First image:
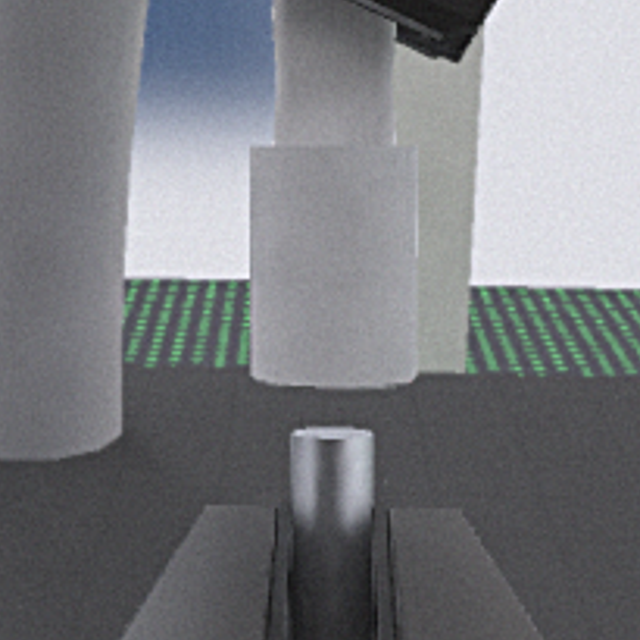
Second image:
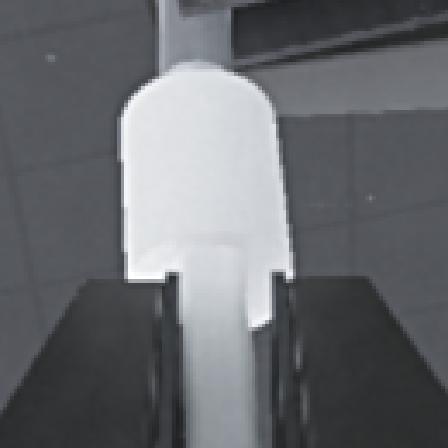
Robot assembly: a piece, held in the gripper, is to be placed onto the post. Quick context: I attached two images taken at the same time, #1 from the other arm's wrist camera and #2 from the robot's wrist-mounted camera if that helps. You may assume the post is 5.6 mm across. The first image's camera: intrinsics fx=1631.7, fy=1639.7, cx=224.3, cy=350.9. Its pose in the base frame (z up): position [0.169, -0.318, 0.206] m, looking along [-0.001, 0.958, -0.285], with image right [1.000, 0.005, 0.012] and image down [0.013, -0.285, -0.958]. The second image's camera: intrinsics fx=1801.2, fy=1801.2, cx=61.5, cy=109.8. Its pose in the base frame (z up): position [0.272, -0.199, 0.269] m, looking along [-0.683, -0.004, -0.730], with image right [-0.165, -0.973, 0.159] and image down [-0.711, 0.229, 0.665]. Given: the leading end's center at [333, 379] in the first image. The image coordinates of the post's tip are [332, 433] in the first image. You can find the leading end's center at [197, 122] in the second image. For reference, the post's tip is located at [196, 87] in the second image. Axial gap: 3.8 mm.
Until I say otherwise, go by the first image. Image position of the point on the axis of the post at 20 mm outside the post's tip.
[334, 143]
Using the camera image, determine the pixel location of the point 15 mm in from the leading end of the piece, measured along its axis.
[334, 161]
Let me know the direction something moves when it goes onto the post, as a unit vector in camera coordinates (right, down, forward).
[0.00, 1.00, 0.09]
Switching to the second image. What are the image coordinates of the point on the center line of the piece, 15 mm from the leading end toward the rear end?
[209, 274]
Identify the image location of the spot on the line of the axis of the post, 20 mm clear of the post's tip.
[201, 287]
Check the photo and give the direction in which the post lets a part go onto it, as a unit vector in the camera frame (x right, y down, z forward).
[0.04, -0.70, 0.71]
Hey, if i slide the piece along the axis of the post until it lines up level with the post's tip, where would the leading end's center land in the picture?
[196, 87]
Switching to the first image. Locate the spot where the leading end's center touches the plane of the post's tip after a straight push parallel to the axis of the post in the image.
[332, 433]
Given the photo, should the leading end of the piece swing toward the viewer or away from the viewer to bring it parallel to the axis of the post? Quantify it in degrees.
2° toward
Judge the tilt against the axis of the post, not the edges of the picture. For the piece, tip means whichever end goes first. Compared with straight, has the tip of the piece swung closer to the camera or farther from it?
farther
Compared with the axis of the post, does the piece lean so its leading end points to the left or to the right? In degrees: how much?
0°
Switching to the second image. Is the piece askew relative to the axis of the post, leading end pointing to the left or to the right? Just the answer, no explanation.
Left
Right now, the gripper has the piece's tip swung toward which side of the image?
Left
